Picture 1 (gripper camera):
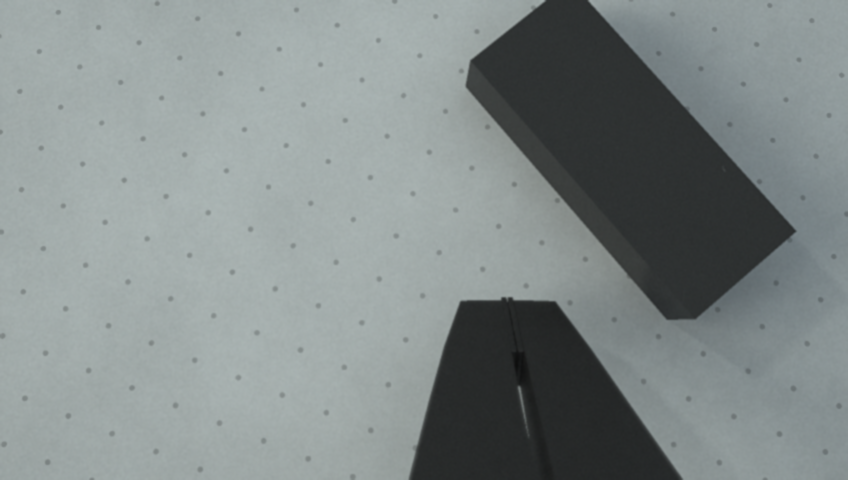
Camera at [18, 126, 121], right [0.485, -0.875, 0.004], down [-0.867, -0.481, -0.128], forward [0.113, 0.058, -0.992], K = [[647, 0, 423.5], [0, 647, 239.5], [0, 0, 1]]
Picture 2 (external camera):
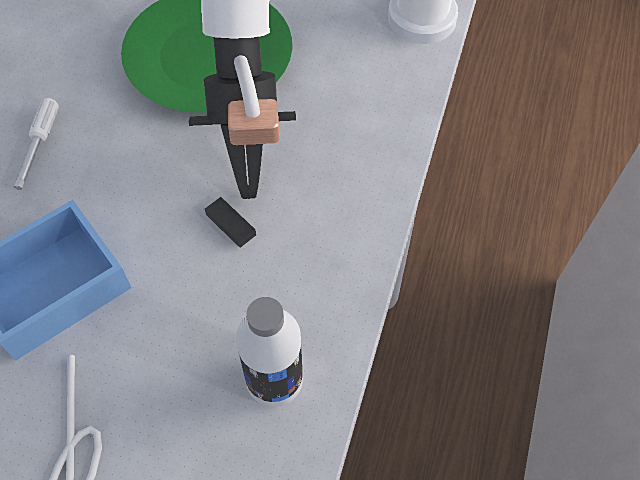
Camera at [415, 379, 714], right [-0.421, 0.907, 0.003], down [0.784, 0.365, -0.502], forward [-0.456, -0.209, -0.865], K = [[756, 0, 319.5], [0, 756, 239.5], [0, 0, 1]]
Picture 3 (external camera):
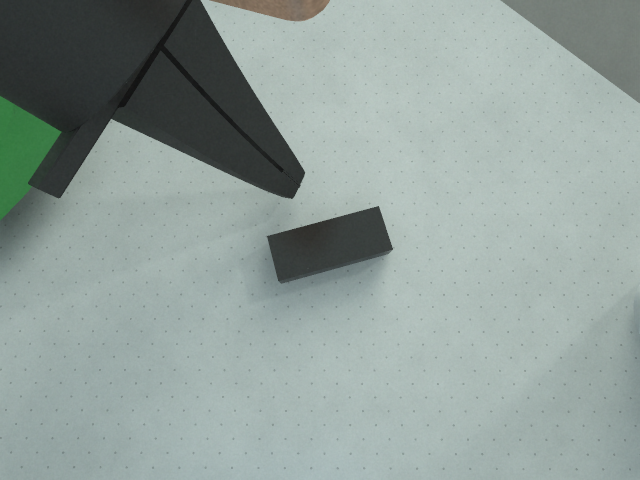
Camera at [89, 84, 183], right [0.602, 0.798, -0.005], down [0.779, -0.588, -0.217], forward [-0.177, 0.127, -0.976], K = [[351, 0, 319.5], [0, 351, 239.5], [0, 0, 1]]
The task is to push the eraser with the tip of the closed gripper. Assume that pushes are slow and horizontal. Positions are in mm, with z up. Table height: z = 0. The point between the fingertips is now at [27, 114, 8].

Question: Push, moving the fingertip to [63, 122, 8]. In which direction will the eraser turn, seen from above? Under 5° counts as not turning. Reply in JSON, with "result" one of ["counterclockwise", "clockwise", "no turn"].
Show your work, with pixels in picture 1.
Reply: The push goes from [505, 314] to [559, 117].
In picture 1, it goes mostly up.
The center of mass is at [619, 153]. Projected to the push's height, it's at [623, 150].
The push's line passes left of the center of mass.
Pushing up, left of the center of mass, turns it clockwise.
Answer: {"result": "clockwise"}

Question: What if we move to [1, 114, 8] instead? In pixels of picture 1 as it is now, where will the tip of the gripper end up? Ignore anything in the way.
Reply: [432, 451]
